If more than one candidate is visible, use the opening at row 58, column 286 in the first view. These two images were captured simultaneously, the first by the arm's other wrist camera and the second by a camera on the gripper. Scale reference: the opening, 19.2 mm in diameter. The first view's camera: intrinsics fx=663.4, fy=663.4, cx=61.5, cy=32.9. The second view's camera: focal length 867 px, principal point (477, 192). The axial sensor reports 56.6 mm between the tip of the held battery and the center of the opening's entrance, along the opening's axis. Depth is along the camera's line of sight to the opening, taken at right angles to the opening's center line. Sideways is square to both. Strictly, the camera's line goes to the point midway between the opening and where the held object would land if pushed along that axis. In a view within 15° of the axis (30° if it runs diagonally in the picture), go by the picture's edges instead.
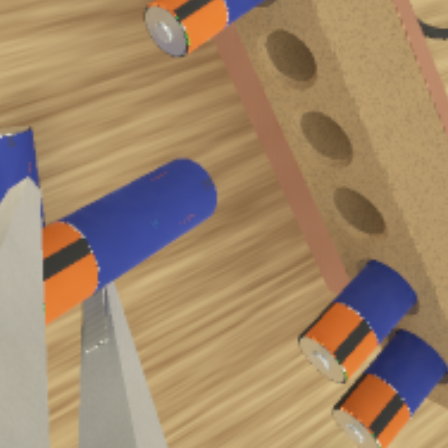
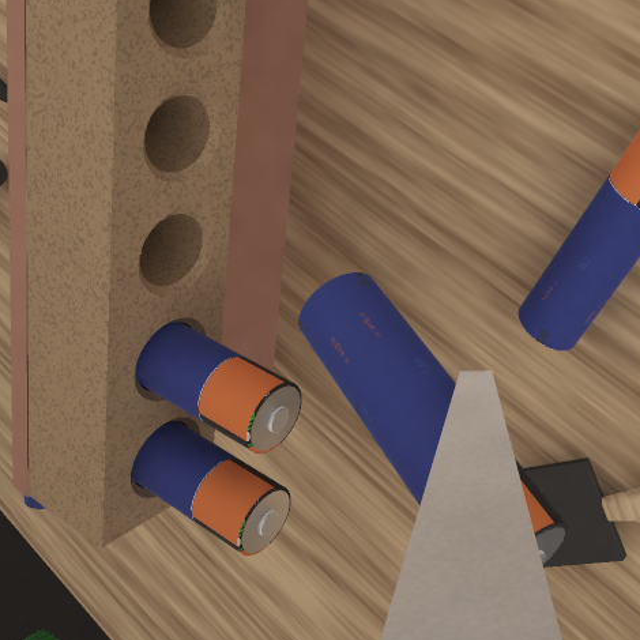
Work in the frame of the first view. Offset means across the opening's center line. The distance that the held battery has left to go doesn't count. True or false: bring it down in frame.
False
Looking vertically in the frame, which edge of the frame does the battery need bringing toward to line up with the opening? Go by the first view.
The top edge
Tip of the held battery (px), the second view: (337, 304)
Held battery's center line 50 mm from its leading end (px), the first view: (64, 262)
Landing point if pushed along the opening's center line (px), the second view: (156, 221)
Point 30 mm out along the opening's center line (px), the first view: (223, 107)
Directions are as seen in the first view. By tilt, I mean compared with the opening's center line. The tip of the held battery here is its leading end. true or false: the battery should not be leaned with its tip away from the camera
true
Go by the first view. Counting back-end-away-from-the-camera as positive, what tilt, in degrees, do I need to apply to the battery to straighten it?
23 degrees
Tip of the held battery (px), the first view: (189, 188)
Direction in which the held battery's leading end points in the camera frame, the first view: [0.71, -0.18, 0.68]
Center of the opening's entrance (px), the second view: (177, 252)
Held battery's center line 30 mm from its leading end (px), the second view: (414, 409)
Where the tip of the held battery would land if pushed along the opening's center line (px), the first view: (314, 86)
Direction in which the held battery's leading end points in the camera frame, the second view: [-0.58, -0.58, 0.57]
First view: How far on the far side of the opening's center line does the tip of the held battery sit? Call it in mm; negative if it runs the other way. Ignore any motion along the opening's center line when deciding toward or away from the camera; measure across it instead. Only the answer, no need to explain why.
-1.3
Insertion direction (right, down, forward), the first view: [0.78, -0.48, 0.41]
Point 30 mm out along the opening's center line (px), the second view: (264, 294)
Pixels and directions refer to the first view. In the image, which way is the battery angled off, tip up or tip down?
Tip down
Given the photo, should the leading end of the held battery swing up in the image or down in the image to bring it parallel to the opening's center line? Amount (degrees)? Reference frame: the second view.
Down, 23 degrees
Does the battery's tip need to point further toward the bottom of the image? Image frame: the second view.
Yes
